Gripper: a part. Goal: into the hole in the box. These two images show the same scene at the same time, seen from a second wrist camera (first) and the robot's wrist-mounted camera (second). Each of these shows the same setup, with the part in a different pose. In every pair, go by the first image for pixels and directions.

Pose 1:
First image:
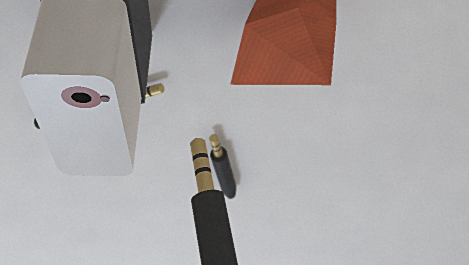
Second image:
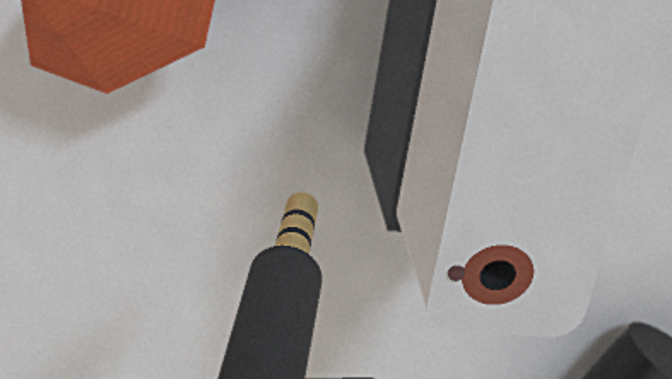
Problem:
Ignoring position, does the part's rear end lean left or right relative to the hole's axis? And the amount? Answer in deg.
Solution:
11 degrees right

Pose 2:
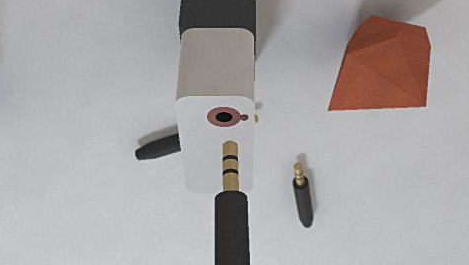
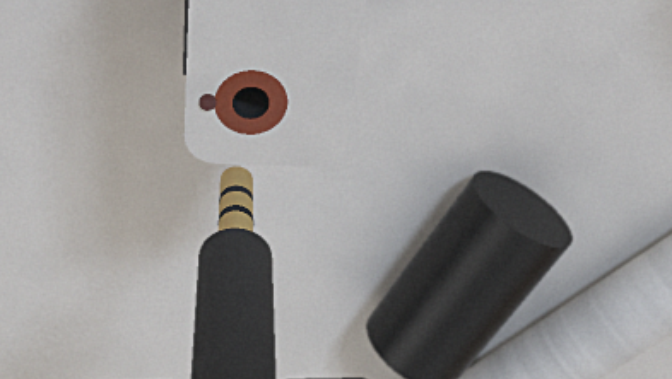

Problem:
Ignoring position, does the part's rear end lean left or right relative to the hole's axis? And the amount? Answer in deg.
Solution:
2 degrees right
